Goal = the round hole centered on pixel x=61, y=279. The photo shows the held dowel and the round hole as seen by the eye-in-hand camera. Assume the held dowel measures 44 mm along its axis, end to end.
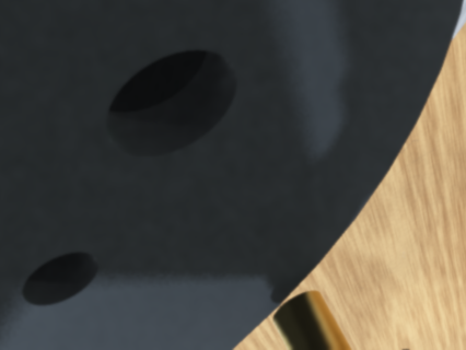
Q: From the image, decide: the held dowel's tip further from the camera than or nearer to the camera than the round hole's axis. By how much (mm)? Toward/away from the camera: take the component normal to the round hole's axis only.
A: 27.6 mm further

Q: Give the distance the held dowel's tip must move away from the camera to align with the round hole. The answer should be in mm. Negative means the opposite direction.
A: -27.6

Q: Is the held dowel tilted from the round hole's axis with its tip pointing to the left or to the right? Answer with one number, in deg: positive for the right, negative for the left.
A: 3

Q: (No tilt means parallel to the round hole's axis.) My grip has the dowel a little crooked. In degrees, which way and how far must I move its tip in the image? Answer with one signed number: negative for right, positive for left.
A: 3°

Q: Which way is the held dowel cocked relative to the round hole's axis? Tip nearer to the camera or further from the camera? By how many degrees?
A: 2° nearer

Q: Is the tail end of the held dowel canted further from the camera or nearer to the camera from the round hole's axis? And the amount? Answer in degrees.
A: 2° further
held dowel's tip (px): (297, 307)
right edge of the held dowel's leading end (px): (321, 294)
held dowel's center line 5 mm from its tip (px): (315, 342)
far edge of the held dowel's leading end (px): (300, 318)
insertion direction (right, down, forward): [-0.54, -0.59, 0.60]
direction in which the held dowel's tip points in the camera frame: [-0.49, -0.65, 0.58]
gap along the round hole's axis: 2.2 mm
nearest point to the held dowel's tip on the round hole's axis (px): (69, 297)
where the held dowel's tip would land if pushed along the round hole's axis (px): (288, 293)
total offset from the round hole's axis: 33.9 mm
